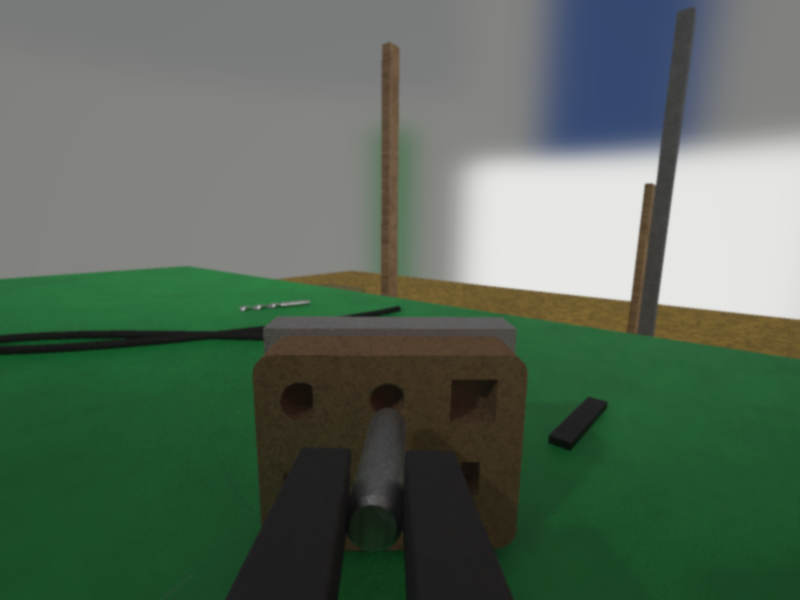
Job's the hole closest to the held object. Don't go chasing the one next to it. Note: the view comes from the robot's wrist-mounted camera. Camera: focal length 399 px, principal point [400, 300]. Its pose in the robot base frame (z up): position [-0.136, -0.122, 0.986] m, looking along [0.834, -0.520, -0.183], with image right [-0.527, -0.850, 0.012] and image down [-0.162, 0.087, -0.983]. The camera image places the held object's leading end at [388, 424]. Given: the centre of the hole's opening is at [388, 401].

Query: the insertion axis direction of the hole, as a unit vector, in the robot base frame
[0.87, -0.50, 0.00]
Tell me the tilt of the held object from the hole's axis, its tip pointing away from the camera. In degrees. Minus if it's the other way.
6
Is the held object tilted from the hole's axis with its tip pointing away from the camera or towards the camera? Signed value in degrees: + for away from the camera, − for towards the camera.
6
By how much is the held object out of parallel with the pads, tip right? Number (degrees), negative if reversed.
4
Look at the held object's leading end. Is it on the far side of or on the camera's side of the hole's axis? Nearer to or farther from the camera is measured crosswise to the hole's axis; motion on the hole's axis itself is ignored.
far side
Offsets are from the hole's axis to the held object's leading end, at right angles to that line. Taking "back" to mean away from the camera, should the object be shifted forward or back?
forward
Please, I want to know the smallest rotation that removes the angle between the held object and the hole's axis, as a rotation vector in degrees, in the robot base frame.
[-3, -5, 3]
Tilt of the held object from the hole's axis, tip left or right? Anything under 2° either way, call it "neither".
right
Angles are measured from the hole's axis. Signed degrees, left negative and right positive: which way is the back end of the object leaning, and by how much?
-3°
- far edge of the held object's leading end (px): [388, 437]
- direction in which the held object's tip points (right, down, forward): [0.03, -0.07, 1.00]
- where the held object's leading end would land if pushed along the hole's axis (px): [388, 406]
